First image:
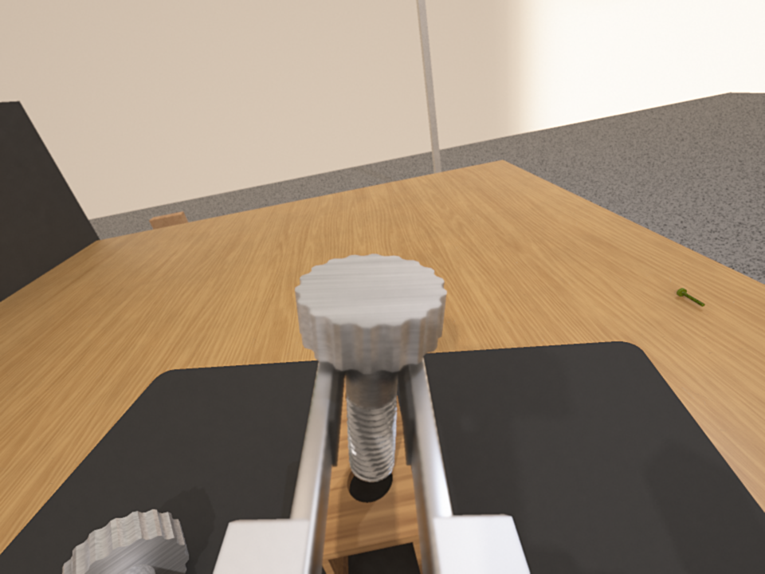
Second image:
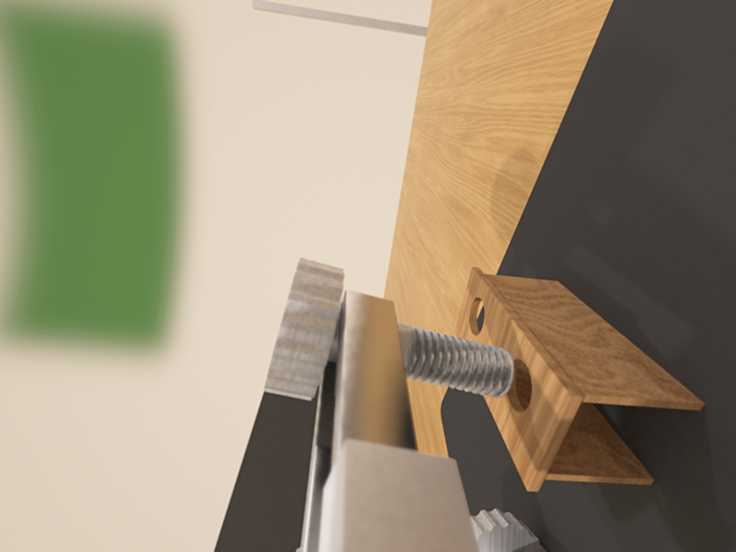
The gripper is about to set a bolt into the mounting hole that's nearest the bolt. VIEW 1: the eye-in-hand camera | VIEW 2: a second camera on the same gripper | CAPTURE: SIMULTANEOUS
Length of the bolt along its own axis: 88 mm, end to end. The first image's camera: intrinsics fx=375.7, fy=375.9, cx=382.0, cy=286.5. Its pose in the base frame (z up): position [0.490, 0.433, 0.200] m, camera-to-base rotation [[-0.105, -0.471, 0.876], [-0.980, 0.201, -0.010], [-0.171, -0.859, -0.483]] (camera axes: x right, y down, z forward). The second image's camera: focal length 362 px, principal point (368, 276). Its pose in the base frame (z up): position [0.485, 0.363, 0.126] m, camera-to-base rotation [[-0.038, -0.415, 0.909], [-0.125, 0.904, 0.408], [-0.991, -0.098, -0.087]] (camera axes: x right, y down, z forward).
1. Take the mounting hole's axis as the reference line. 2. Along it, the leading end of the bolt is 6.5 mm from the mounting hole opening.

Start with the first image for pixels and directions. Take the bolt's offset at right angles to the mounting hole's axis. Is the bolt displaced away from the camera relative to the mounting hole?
Yes
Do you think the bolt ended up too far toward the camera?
No
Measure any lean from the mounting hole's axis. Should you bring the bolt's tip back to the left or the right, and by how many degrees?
The right, 10°
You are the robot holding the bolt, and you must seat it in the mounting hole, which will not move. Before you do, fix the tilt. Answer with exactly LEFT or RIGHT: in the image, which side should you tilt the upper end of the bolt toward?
LEFT
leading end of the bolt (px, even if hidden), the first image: (371, 461)
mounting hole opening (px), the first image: (369, 479)
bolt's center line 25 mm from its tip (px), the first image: (371, 421)
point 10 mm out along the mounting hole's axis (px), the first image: (365, 465)
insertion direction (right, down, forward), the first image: [0.17, 0.86, 0.48]
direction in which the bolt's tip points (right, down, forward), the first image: [-0.01, 0.87, 0.48]
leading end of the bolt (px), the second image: (500, 373)
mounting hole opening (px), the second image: (518, 385)
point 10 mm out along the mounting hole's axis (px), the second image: (493, 383)
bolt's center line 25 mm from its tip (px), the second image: (443, 359)
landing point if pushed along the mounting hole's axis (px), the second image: (516, 374)
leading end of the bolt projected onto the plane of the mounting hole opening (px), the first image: (374, 471)
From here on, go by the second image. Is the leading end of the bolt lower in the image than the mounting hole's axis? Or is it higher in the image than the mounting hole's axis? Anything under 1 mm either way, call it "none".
higher
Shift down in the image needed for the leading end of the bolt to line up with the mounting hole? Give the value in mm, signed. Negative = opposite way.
4.0
